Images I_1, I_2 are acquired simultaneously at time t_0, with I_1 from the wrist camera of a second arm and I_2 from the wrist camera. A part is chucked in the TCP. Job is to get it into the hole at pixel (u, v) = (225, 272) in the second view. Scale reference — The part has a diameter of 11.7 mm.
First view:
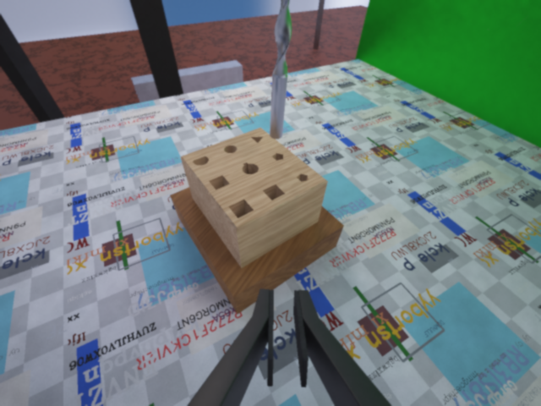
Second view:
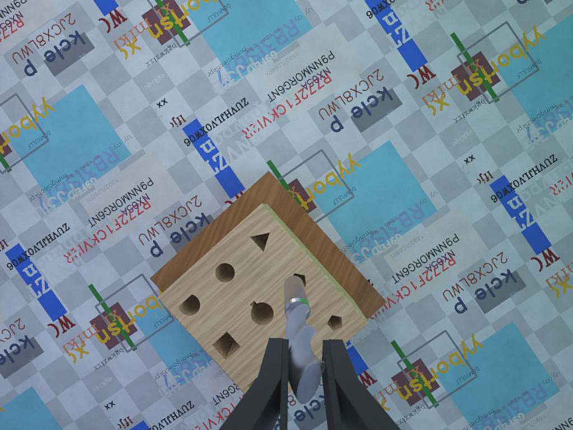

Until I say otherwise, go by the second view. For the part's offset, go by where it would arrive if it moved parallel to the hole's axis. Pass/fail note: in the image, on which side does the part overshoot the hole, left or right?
Right

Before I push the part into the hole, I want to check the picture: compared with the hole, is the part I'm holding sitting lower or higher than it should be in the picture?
lower

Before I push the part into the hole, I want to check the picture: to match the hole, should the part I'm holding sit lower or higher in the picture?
higher
